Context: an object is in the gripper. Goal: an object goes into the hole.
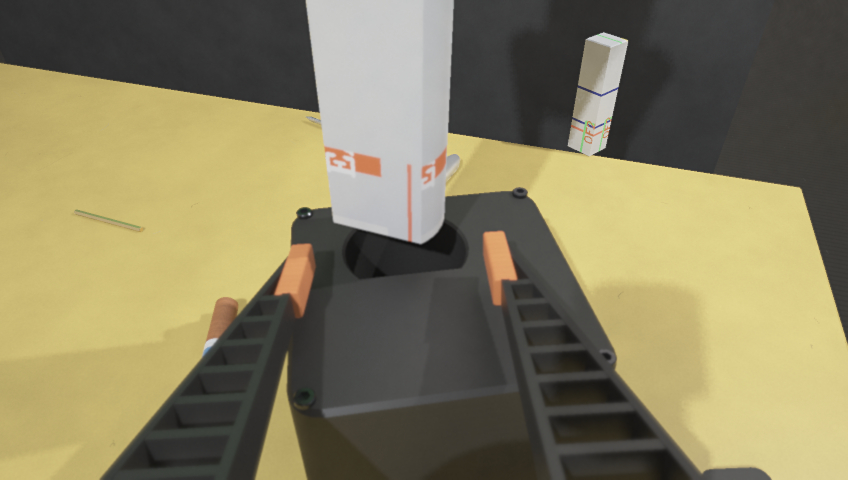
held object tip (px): (388, 212)
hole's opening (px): (405, 247)
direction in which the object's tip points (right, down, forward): [-0.01, 0.73, 0.68]
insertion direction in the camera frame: [0.00, 0.78, 0.62]
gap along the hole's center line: 0.0144 m
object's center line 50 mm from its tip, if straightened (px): (382, 79)
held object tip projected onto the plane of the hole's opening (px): (390, 244)
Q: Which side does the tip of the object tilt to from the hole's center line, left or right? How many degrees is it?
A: 0°
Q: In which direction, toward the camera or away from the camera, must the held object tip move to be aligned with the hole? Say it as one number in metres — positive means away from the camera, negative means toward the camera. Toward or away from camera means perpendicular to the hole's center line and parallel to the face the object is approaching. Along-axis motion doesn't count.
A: -0.0022
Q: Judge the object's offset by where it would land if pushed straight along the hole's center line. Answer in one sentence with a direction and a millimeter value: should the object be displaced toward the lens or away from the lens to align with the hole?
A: It should be displaced 2.2 mm toward the lens.
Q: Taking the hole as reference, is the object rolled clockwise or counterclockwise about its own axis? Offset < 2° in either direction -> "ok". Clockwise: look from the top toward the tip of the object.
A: clockwise
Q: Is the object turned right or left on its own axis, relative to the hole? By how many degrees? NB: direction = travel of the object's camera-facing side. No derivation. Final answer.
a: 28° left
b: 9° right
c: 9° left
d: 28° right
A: a
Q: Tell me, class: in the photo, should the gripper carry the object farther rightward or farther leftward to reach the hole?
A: It should carry it farther rightward.
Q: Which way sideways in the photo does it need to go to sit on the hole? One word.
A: right
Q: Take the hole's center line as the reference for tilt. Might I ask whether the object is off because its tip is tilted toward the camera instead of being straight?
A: No
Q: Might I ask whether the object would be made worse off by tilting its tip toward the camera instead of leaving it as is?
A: No
